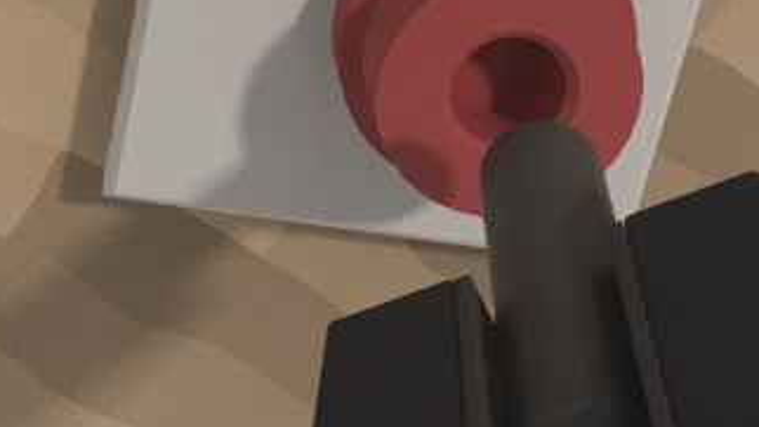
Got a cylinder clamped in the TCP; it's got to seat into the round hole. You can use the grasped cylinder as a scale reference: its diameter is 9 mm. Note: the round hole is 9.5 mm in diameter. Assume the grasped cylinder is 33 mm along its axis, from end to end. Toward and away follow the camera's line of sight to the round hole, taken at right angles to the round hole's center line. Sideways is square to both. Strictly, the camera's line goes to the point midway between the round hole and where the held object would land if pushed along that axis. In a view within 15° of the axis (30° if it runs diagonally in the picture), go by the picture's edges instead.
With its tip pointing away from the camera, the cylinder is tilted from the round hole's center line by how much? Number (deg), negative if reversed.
0.0

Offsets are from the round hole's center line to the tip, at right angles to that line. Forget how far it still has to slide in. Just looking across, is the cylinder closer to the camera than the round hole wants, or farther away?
farther away

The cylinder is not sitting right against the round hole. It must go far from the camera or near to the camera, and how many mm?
Near to the camera, by 0.9 mm.

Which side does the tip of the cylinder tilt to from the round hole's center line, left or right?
Right

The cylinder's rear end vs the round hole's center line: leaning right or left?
Left

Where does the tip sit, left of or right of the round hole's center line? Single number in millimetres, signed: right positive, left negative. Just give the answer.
-0.4

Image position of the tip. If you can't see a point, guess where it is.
[539, 167]

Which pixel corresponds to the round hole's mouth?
[511, 96]

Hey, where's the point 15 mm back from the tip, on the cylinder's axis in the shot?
[561, 287]

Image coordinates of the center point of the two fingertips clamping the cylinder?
[566, 312]

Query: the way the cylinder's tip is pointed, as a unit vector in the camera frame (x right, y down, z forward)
[0.00, -0.39, 0.92]

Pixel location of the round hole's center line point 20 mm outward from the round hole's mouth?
[573, 220]

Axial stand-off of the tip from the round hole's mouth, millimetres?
10.2 mm

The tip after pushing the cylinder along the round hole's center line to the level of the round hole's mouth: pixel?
[510, 107]
